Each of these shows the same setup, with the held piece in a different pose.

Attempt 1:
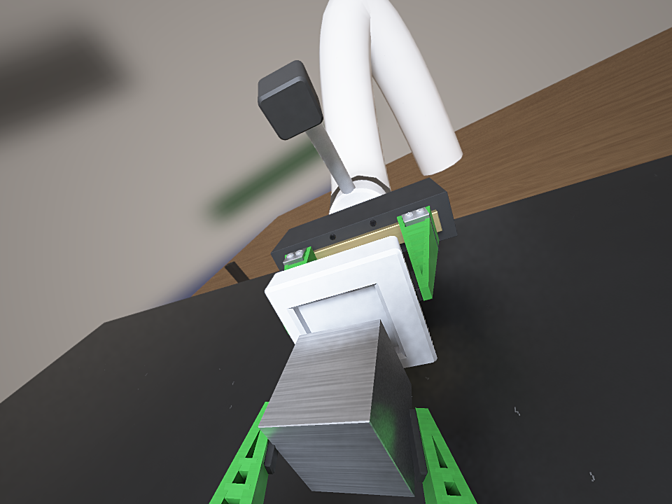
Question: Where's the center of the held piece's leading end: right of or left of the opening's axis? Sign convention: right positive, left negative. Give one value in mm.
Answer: 4.2
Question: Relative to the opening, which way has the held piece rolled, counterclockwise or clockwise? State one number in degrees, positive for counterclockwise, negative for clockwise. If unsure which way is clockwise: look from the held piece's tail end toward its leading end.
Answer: 2
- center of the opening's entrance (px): (347, 333)
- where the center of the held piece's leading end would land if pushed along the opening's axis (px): (356, 331)
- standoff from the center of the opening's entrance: 17.0 mm

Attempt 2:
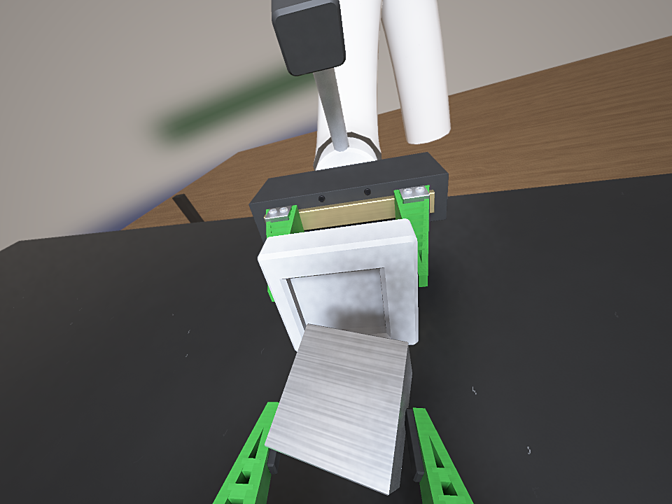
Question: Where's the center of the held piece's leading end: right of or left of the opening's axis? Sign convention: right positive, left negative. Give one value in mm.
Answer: 10.2
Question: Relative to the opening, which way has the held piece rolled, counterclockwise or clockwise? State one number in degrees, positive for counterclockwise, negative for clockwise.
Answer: 2
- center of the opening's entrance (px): (339, 310)
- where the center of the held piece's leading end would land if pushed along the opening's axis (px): (361, 308)
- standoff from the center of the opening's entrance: 21.8 mm

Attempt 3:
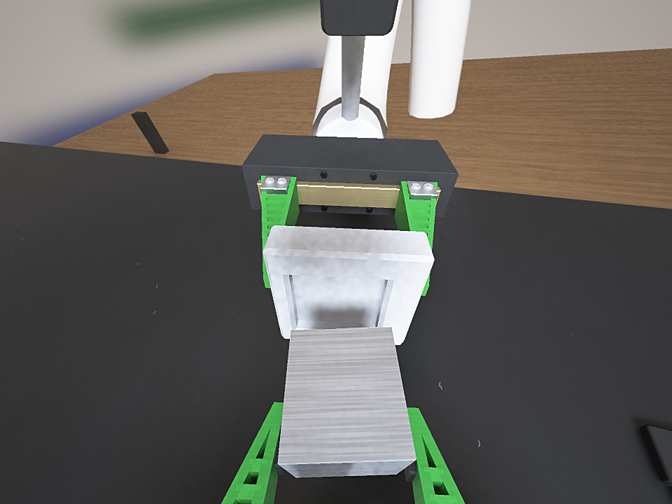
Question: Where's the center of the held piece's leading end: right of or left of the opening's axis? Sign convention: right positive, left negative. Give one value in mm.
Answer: 2.7
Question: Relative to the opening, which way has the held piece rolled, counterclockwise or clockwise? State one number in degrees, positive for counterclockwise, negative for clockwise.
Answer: 2
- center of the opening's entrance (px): (336, 309)
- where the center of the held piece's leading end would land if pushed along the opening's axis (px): (342, 309)
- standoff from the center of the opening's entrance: 19.4 mm

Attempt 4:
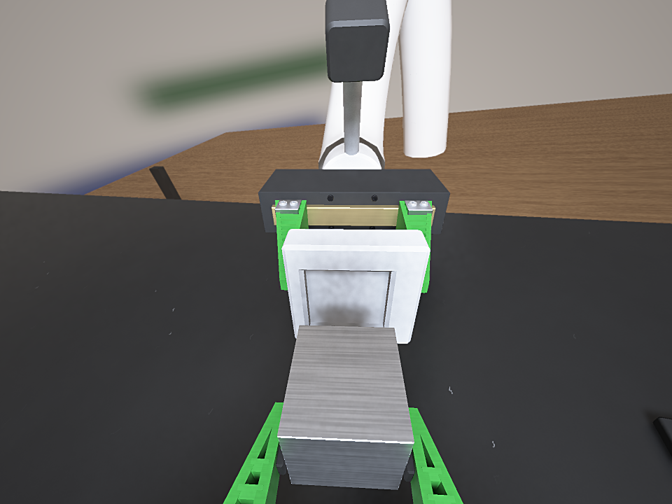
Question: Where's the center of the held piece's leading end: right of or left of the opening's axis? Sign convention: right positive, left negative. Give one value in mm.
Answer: 0.0
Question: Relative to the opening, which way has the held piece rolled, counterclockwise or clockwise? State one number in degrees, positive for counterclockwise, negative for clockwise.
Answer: 0
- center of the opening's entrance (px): (346, 305)
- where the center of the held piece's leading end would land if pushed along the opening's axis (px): (346, 305)
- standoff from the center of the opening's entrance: 28.6 mm

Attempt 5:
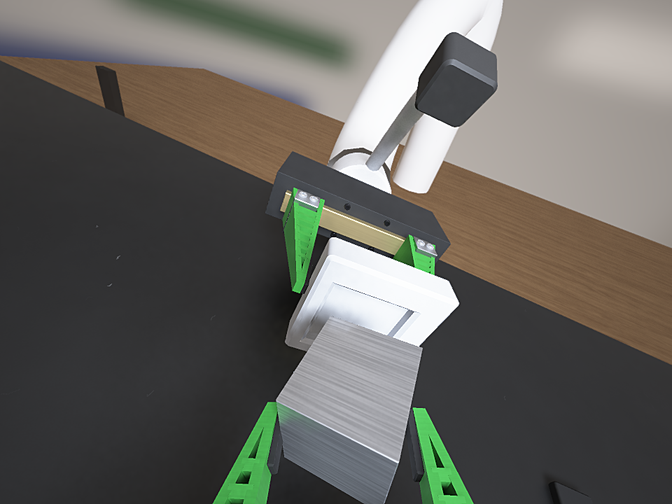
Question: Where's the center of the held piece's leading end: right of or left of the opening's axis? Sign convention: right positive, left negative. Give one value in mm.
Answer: 4.9
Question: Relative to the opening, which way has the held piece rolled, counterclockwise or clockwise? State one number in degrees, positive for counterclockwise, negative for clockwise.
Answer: 22
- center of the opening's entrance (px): (357, 328)
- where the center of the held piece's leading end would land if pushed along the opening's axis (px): (366, 319)
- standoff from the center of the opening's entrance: 22.3 mm

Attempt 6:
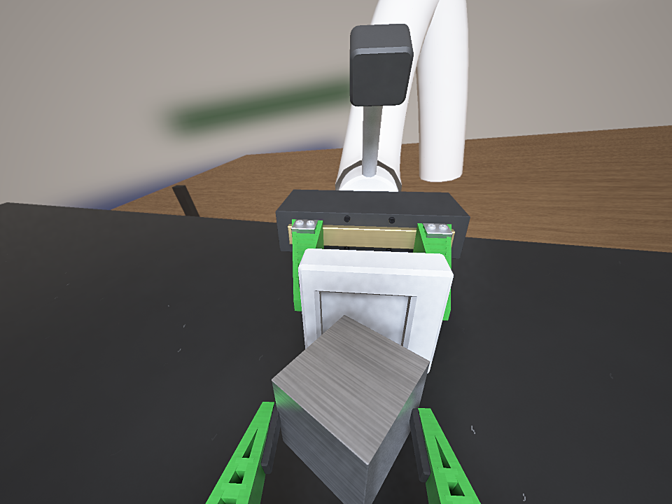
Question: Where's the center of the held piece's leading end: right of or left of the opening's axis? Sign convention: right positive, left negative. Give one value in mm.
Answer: 7.2
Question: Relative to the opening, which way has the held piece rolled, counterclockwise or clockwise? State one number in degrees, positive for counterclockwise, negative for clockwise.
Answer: 0
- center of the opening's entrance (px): (362, 330)
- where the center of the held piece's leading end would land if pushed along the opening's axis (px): (377, 328)
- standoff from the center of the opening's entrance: 21.4 mm

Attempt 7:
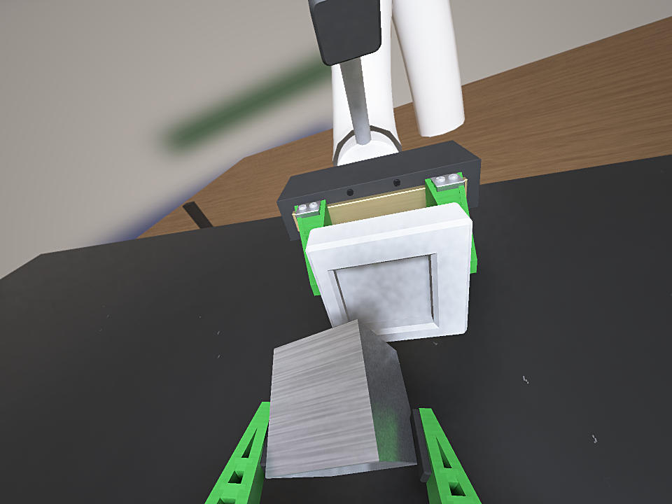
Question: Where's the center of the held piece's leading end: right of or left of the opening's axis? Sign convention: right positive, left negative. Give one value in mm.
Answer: -21.9
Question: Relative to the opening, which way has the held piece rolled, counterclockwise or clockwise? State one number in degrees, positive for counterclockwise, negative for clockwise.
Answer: 18
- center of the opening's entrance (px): (387, 301)
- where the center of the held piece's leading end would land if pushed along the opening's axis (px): (340, 309)
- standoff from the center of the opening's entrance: 22.1 mm
